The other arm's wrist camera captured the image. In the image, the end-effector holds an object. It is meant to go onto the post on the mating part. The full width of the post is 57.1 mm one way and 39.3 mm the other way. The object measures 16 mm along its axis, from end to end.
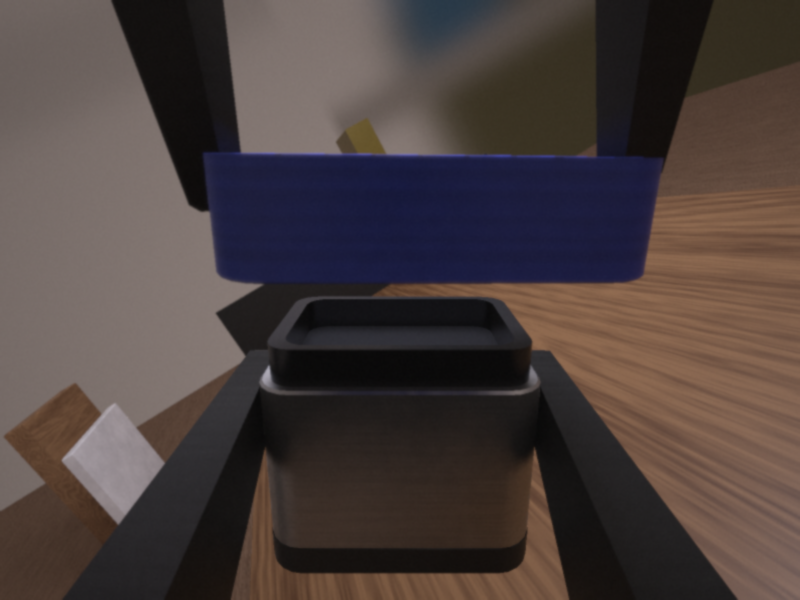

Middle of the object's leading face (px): (423, 250)
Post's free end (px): (400, 318)
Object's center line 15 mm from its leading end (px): (425, 162)
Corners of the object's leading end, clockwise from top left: (199, 284), (272, 230), (551, 231), (667, 284)
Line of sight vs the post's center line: 71°
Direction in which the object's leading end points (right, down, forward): [-0.01, 0.95, 0.30]
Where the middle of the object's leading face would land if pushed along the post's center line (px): (421, 365)

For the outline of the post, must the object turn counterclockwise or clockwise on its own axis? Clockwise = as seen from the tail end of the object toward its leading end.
Clockwise

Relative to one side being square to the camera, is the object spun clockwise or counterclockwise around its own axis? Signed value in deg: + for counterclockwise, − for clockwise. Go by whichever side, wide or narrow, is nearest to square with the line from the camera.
6

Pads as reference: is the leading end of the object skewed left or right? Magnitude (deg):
Left, 4°

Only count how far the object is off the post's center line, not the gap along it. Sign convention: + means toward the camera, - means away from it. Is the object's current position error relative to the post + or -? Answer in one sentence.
The error is +.

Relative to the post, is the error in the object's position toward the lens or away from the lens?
Toward the lens

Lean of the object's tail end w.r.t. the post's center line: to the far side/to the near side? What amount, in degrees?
Near side, 1°
